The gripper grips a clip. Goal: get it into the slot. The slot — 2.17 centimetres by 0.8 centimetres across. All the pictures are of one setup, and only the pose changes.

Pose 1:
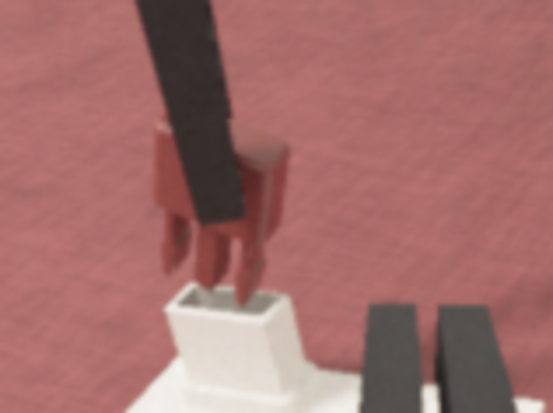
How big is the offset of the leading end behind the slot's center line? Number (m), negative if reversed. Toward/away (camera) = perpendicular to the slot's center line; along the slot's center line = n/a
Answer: +0.0035
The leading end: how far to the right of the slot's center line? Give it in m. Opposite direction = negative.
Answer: -0.0019
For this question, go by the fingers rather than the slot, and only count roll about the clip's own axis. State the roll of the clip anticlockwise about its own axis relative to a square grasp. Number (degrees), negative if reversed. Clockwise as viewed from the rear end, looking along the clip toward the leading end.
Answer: -30
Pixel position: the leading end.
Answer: (211, 279)
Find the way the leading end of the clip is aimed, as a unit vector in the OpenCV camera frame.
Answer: [-0.13, 0.71, 0.69]

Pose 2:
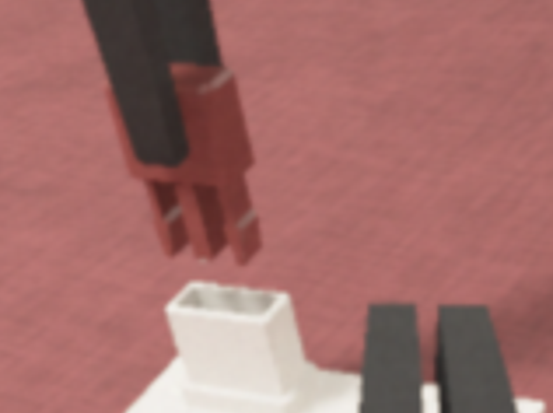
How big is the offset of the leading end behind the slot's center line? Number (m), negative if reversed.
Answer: 0.0000
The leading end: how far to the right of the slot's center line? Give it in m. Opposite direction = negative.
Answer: 0.0000
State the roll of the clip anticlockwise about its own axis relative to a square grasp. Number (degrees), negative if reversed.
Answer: 0
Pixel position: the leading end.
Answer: (213, 252)
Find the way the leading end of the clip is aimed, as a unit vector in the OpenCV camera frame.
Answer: [0.18, 0.84, 0.51]
